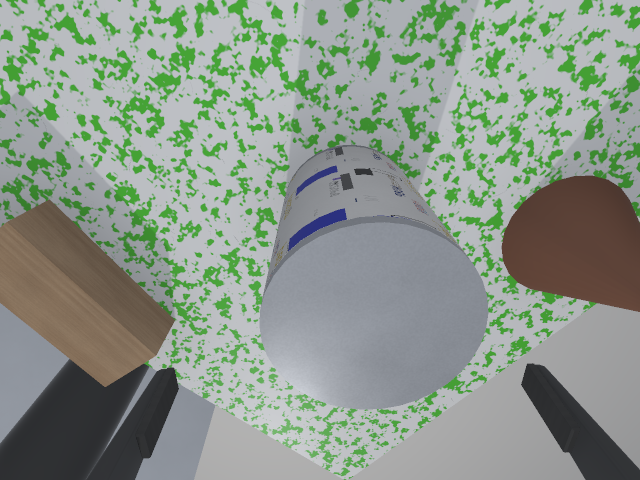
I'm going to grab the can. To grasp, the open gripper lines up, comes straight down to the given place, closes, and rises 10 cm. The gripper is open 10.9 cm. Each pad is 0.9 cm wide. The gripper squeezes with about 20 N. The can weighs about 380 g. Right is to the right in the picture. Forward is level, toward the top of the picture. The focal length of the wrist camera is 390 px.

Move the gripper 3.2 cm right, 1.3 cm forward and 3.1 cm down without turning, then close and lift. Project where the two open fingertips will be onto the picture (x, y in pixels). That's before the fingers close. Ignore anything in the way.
[285, 289] and [577, 286]

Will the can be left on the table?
Yes.

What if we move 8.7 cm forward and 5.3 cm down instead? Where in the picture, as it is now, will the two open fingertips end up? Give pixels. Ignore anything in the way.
[187, 72] and [504, 69]

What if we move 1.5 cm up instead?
[160, 416] and [548, 411]

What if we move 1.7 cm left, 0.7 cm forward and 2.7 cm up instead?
[66, 440] and [513, 434]

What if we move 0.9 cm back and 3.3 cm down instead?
[207, 334] and [479, 331]

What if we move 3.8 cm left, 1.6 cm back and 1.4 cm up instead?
[41, 455] and [406, 450]

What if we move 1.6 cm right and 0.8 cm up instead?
[222, 398] and [590, 393]

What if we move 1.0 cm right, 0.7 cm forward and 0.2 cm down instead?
[208, 355] and [556, 351]
